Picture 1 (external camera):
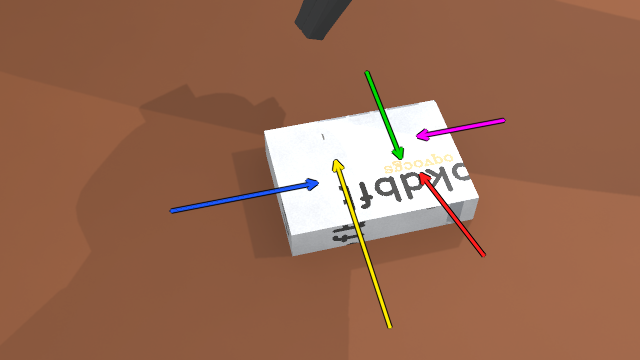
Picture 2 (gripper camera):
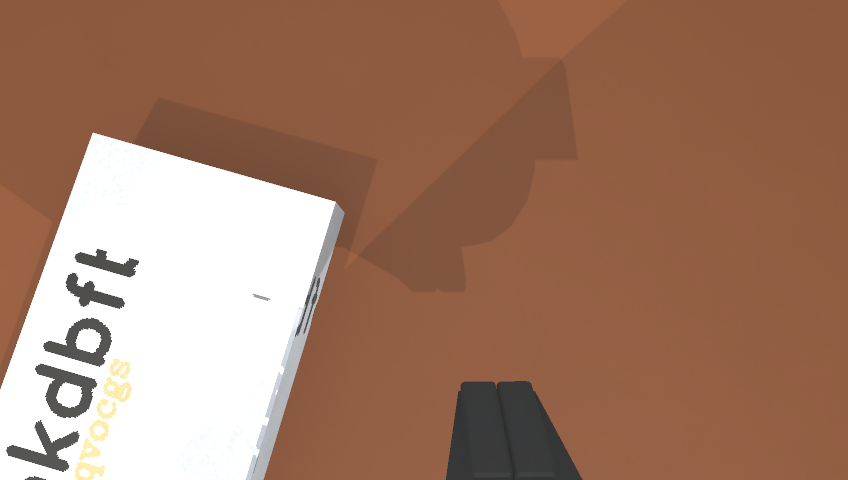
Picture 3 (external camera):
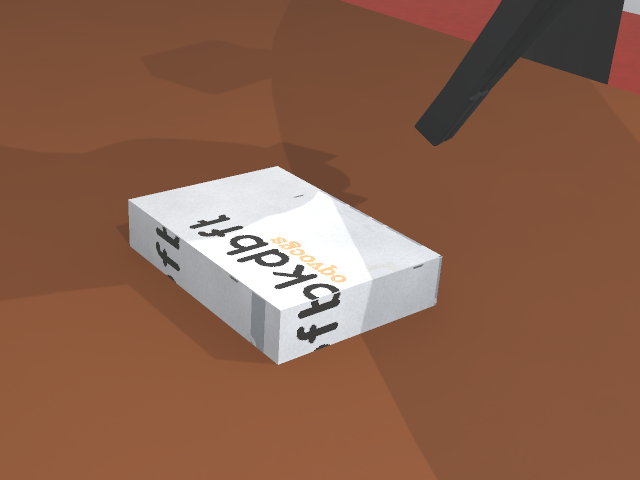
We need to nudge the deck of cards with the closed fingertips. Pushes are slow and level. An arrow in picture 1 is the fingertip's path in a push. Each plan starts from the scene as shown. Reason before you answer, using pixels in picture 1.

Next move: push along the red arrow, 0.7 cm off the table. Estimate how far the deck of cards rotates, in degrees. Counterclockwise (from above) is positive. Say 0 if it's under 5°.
Center of mass: (367, 174)
Path: (483, 255) to (421, 174)
Looking along the push, its line passes 2.2 cm right of the center of mass.
Pushing on the right turns it counterclockwise.
Answer: 31

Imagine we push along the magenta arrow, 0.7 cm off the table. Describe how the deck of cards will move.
Center of mass: (367, 174)
Path: (503, 120) to (418, 136)
Looking along the push, its line passes 1.6 cm right of the center of mass.
Pushing on the right turns it counterclockwise.
Answer: It slides, and turns counterclockwise by about 10° (seen from above).
